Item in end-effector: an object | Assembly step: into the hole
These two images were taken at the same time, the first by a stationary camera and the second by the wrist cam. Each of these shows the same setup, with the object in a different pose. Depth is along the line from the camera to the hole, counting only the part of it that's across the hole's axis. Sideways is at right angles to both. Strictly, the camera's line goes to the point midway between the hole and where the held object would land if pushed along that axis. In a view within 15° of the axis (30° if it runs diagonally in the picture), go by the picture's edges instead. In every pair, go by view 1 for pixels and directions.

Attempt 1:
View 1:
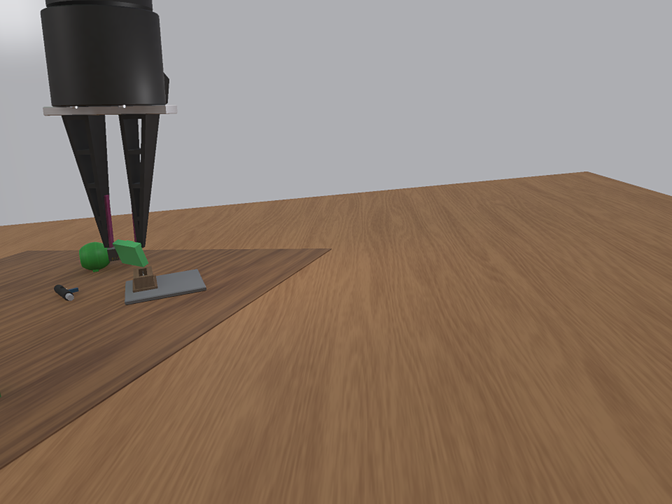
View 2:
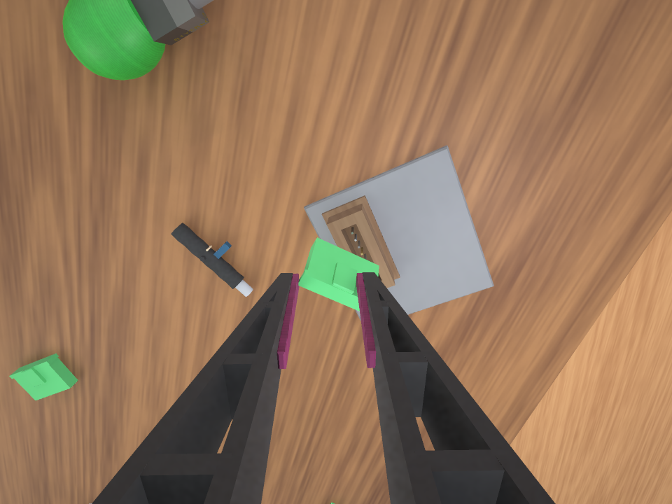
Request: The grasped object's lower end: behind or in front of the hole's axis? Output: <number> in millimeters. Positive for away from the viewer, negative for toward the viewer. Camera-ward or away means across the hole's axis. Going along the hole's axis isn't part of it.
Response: +4.9
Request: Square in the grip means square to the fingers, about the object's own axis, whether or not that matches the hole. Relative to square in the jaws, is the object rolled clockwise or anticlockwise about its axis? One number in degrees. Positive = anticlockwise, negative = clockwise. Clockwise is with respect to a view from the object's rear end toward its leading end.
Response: -25
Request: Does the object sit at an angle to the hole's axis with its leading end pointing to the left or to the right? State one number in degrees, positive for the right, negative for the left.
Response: +12
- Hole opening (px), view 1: (142, 272)
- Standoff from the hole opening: 6.5 mm

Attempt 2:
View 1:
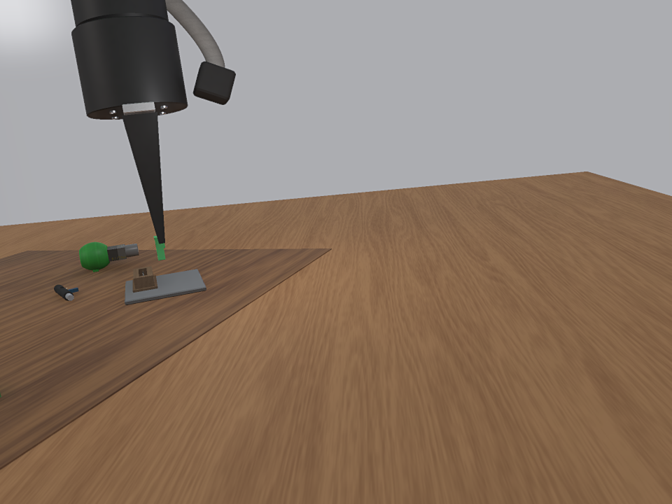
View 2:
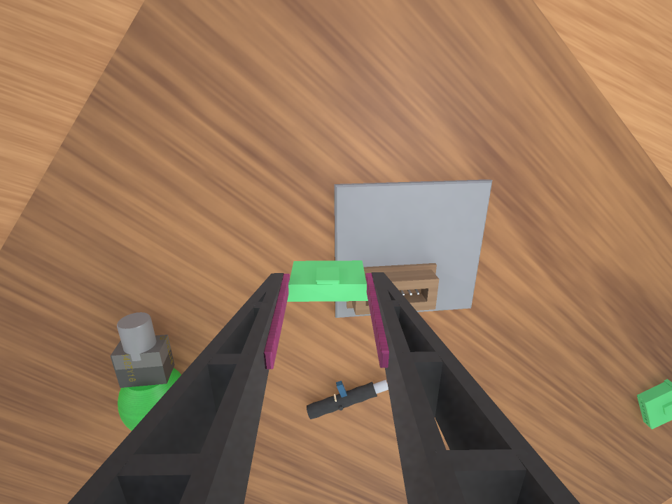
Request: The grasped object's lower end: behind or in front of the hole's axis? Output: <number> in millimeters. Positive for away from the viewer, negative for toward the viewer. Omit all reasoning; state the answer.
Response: +26.6
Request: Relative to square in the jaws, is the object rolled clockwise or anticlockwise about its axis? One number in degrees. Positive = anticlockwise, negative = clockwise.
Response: 0
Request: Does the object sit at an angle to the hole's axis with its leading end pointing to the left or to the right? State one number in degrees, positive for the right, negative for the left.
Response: 0
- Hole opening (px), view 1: (142, 272)
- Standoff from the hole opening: 2.2 mm

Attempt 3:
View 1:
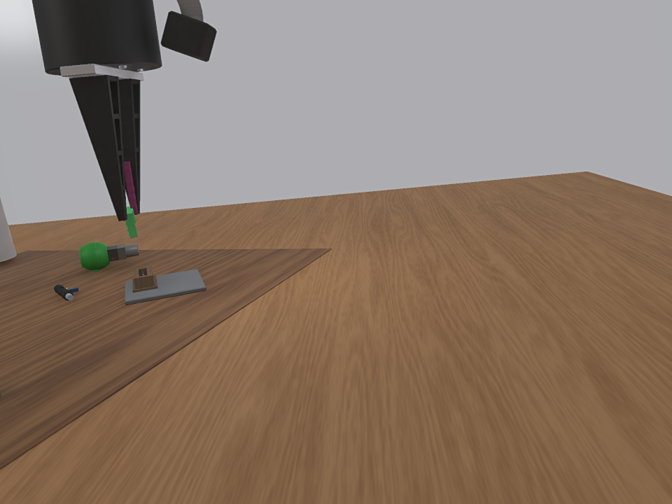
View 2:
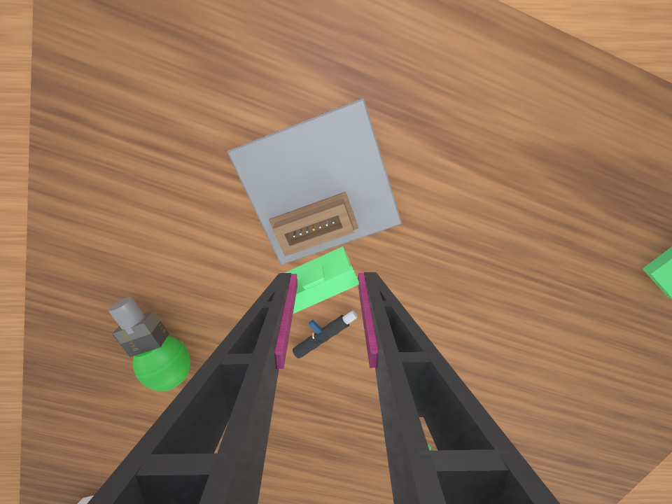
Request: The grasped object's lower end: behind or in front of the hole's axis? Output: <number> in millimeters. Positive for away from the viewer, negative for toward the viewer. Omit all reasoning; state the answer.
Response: -0.8
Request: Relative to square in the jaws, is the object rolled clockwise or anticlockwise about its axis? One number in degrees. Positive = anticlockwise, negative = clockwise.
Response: +24
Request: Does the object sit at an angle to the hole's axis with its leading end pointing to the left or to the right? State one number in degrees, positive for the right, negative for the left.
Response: +3
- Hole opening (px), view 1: (142, 272)
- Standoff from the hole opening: 29.9 mm

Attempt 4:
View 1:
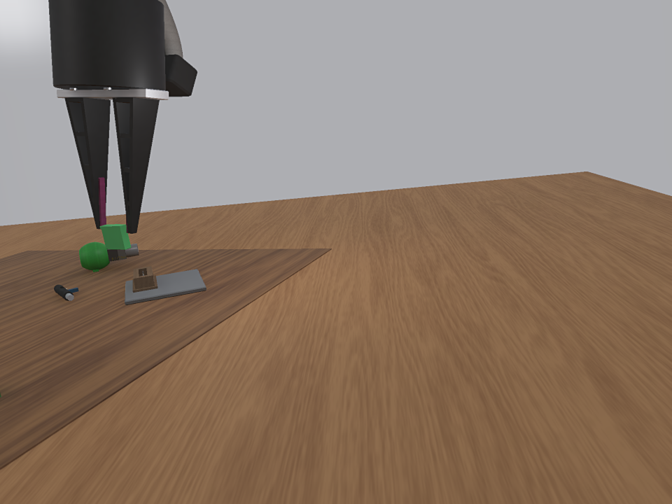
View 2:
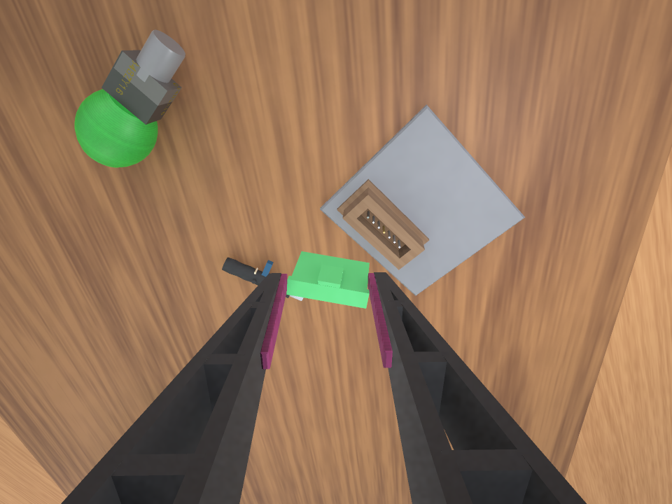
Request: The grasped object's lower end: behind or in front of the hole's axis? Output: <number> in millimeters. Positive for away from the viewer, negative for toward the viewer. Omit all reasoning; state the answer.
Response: +11.4
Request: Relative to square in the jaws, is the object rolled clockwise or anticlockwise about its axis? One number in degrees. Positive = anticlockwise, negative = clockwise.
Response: -7
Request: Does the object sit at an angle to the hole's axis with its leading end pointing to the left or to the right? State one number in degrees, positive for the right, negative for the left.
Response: +3
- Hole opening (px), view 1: (142, 272)
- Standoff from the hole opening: 18.5 mm

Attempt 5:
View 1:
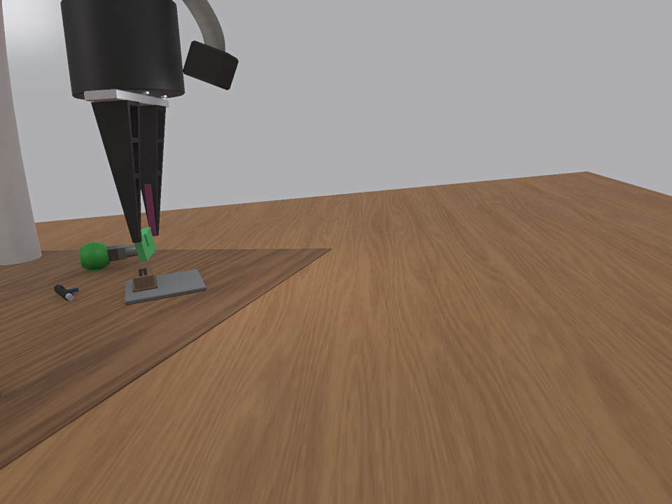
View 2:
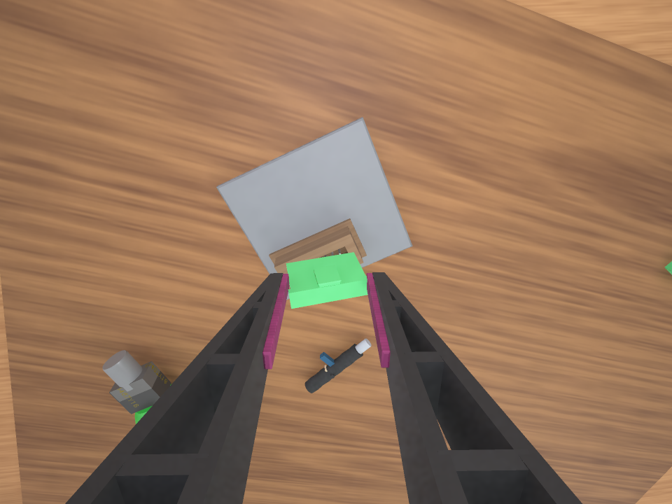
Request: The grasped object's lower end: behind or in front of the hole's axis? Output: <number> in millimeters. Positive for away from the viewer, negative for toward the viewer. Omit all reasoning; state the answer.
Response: -3.1
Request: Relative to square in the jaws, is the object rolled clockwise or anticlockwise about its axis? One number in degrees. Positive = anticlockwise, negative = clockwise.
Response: +4
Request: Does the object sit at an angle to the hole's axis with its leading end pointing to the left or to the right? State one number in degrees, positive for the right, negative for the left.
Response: +7
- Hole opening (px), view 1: (142, 272)
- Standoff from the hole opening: 12.2 mm

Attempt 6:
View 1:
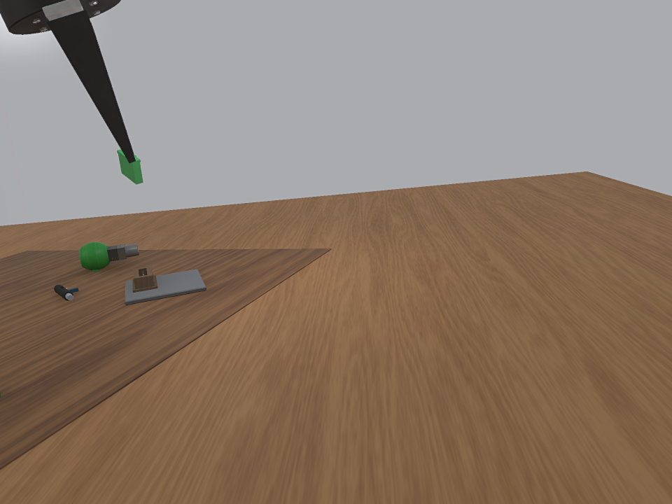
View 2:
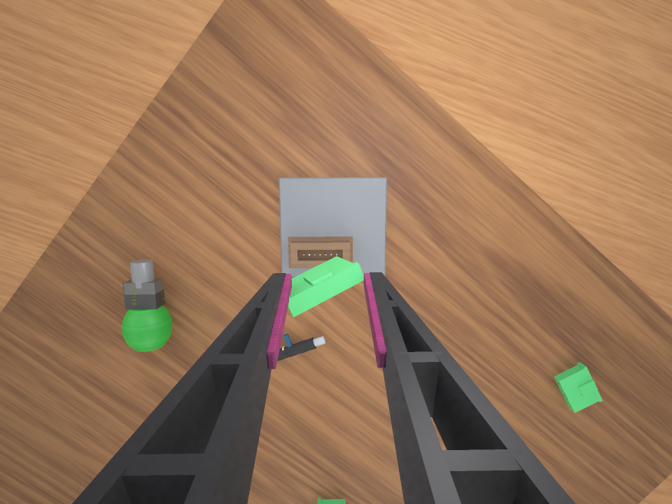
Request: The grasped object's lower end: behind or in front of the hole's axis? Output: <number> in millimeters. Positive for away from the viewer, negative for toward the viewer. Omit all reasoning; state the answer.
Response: +1.5
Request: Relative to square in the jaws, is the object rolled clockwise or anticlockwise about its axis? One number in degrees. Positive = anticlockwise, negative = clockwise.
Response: +22
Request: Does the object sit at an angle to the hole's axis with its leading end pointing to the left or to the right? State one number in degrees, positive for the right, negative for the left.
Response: 0
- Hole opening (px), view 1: (142, 272)
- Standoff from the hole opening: 70.0 mm
